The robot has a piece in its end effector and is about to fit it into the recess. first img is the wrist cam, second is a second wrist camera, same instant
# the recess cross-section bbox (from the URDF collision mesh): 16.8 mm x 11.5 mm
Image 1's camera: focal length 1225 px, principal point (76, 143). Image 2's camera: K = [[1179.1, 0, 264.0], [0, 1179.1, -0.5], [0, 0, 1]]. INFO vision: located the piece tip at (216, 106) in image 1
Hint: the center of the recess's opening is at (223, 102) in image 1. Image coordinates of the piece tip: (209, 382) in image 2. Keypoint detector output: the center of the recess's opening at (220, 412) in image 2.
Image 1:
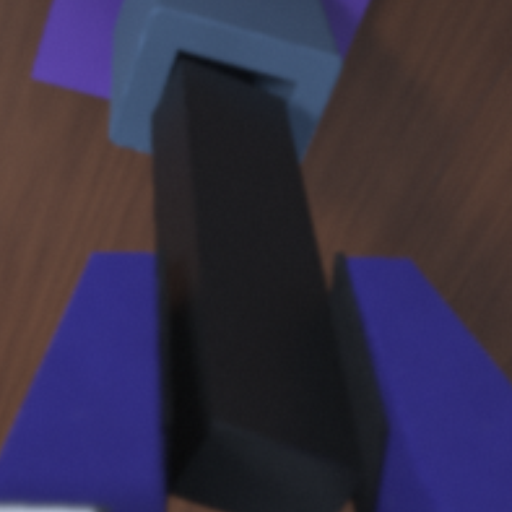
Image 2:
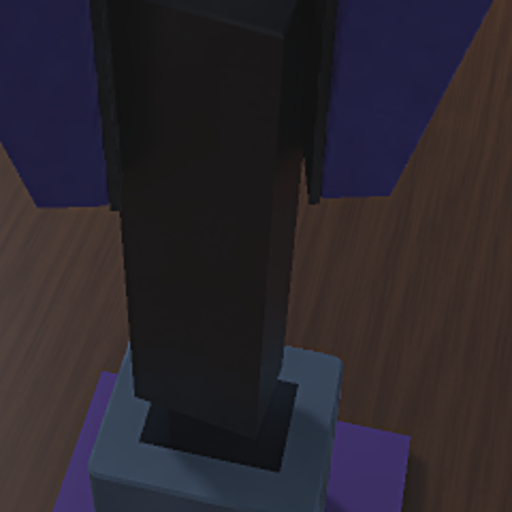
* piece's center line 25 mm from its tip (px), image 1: (230, 214)
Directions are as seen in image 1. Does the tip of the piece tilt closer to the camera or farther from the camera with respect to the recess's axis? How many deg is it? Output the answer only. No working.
2 degrees closer
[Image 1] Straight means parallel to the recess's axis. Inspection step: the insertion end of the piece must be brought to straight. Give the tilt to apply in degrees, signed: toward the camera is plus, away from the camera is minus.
-2°
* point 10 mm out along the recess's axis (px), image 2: (220, 367)
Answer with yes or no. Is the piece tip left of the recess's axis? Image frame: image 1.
yes
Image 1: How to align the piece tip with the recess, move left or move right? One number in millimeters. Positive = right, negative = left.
1
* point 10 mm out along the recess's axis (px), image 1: (228, 137)
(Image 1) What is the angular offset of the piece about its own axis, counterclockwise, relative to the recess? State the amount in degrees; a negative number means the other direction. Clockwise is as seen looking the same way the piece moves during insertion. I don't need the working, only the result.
-7
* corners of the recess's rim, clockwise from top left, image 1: (177, 48), (297, 82), (267, 153), (151, 122)
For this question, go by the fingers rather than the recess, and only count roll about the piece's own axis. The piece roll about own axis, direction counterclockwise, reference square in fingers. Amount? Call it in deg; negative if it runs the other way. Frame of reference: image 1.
-23
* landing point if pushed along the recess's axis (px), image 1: (215, 92)
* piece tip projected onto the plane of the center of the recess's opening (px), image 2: (209, 401)
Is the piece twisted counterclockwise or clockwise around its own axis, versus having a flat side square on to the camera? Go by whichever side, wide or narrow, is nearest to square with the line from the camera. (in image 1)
clockwise
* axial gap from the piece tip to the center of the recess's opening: 4 mm
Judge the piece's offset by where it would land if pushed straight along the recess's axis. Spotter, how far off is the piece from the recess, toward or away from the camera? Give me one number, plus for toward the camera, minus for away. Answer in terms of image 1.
+2 mm
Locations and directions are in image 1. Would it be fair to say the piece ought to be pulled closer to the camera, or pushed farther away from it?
pushed
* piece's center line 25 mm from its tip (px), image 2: (210, 263)
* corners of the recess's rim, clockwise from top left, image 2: (165, 355), (298, 383), (279, 473), (138, 442)
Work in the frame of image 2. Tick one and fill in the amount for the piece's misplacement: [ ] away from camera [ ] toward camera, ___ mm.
Away from camera, 1 mm
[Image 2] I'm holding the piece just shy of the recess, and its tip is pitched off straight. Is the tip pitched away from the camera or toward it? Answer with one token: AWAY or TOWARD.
AWAY
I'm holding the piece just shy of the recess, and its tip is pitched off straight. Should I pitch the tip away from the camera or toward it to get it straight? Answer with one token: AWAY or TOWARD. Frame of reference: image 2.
TOWARD
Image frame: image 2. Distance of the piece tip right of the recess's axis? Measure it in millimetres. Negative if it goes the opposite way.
-1
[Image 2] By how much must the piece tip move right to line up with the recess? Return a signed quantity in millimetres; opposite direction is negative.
1
